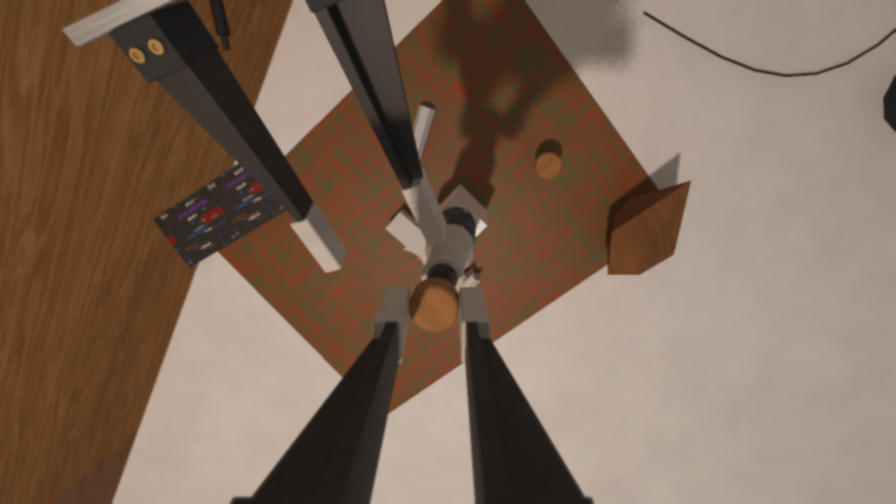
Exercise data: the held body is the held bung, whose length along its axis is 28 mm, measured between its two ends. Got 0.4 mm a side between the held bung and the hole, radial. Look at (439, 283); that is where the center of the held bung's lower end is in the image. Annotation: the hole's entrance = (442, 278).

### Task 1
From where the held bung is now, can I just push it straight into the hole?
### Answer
Yes. It's lined up and straight, so guide it straight in.
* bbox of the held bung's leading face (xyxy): [426, 270, 453, 296]
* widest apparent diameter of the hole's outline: 32 px
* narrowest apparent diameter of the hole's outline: 29 px
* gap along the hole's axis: 7.0 mm
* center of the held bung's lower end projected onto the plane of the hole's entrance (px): (441, 278)
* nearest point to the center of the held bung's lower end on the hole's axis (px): (440, 283)
